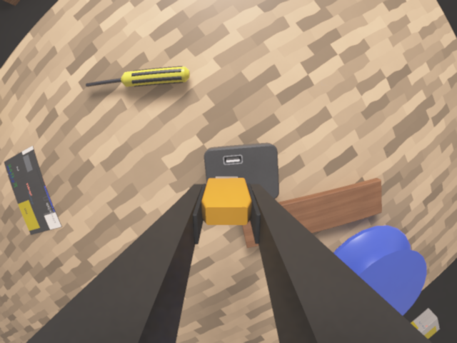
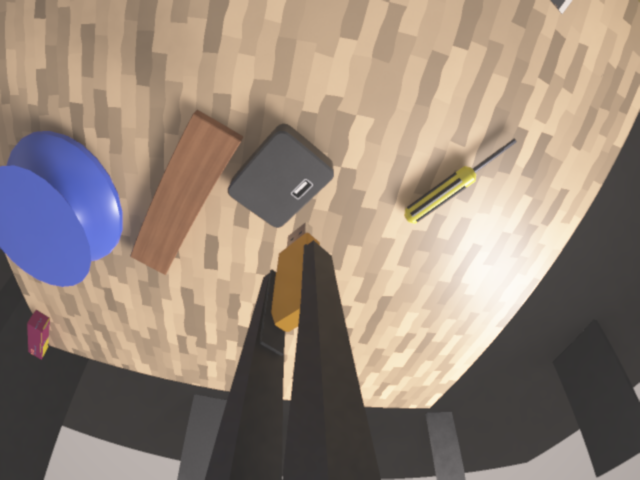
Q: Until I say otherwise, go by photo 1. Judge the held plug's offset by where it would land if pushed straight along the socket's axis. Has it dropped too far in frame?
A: Yes
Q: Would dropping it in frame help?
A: No
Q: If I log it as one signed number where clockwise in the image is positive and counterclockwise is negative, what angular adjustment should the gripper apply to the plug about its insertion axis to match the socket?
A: -5°
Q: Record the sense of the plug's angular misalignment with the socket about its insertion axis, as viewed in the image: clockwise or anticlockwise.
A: clockwise
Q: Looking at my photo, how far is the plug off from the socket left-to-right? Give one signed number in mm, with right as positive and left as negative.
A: -5 mm
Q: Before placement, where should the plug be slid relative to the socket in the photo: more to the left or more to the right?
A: It should be slid more to the right.
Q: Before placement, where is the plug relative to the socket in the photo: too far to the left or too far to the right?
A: It's too far to the left.
